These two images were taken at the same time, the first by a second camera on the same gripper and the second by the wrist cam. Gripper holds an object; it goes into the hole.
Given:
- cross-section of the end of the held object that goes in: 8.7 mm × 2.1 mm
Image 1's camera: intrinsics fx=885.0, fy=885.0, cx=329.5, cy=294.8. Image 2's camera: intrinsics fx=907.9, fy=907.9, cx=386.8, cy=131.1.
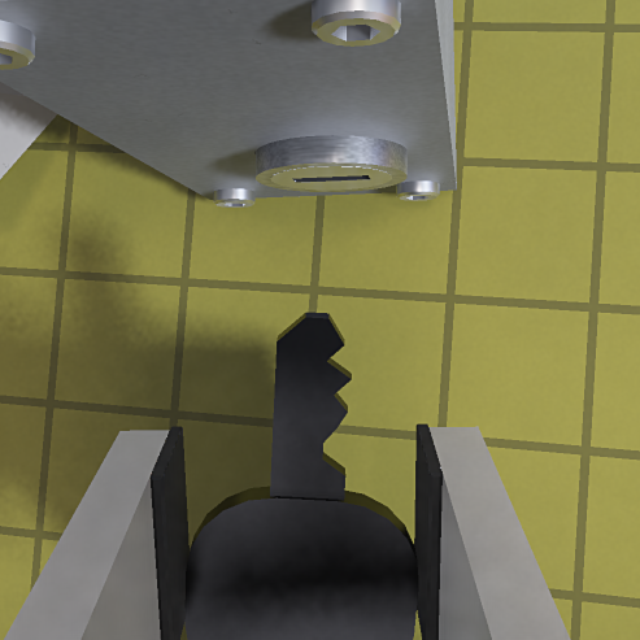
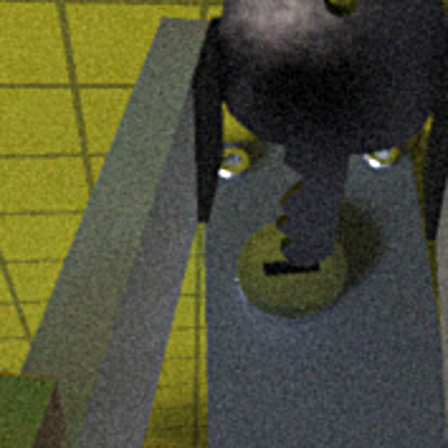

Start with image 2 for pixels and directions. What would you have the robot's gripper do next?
Tilt the object's tail end 5° to the left and 19° nearer to the camera, pivoting on its tip. Roll it 10° anticlockwise, as seen from its tail end. Move the object 1.3 mm to the left and 7.4 mm further from the camera. Then guide it straight in.
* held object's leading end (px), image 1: (317, 315)
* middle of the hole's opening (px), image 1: (331, 178)
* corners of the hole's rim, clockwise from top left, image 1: (291, 178), (368, 174), (370, 179), (296, 182)
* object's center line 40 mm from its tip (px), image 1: (300, 624)
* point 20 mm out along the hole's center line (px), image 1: (333, 343)
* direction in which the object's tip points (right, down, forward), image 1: [0.06, -0.96, -0.26]
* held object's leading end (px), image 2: (300, 261)
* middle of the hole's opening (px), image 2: (291, 267)
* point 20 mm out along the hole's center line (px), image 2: (292, 207)
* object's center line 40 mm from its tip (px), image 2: (336, 28)
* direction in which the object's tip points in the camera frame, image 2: [-0.17, 0.80, 0.58]
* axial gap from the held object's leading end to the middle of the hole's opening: 16.9 mm
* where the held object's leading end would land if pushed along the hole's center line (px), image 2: (298, 308)
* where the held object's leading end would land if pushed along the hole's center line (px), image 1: (316, 166)
